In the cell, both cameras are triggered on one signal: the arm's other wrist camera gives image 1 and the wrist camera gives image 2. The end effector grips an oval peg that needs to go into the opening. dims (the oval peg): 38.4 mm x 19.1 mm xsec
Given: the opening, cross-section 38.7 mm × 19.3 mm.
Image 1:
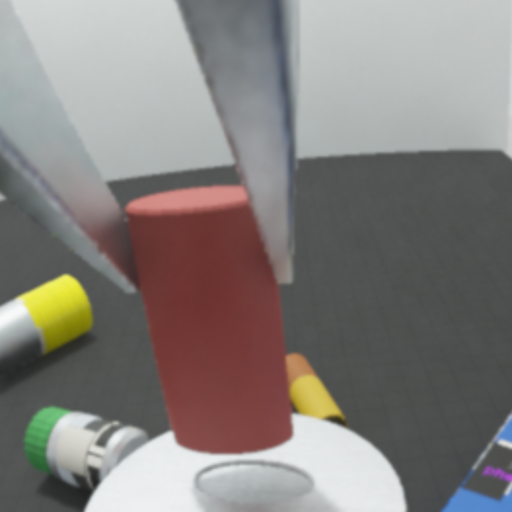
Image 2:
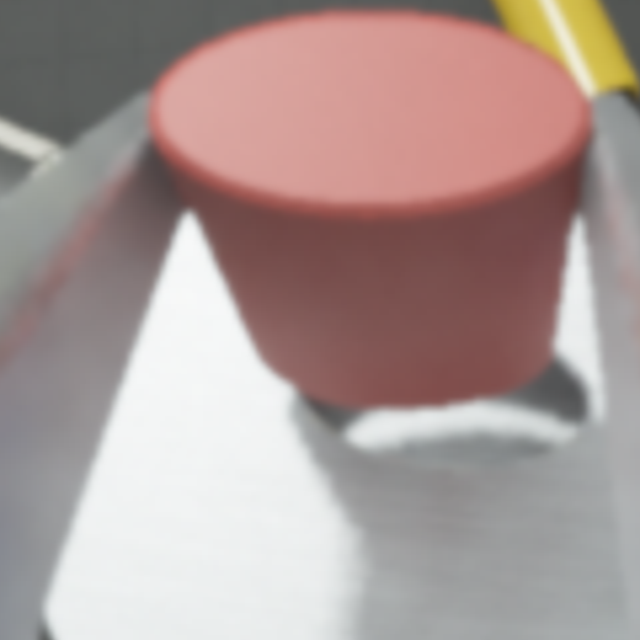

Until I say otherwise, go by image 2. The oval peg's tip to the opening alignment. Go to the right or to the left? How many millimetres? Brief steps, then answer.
Bottom at [403, 339], opening at [441, 390]
Gap along the axis ≈ 14.9 mm
Pushed straight in, it lands at [407, 368]
Its miss has a component of 34.0 px to the left
Scale that way ≈ 7.64 px/mm
Offset = 34.0 / 7.64 = 4.5 mm
=> Right, 4.5 mm
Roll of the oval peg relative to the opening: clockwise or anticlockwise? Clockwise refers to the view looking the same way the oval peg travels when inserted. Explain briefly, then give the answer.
Across its bottom, its midline runs from [259, 337] to [547, 339]
Matched to the opening, that would run from [261, 320] to [546, 357]
So it's rolled about 7° anticlockwise
=> Anticlockwise
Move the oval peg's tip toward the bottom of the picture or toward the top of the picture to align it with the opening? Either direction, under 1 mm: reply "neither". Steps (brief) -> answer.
Bottom at [403, 339], opening at [441, 390]
Gap along the axis ≈ 14.9 mm
Pushed straight in, it lands at [407, 368]
Its miss has a component of 21.5 px toward the top of the picture
Scale that way ≈ 7.35 px/mm
Offset = 21.5 / 7.35 = 2.9 mm
=> Down
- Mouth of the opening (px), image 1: [252, 480]
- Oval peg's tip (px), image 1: [233, 438]
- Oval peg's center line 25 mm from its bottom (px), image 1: [221, 369]
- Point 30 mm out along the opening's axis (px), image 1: [239, 403]
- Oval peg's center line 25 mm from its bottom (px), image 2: [394, 282]
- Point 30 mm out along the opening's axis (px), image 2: [436, 330]
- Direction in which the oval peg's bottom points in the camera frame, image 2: [0.00, 0.48, 0.88]
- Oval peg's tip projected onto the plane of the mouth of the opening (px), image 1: [240, 474]
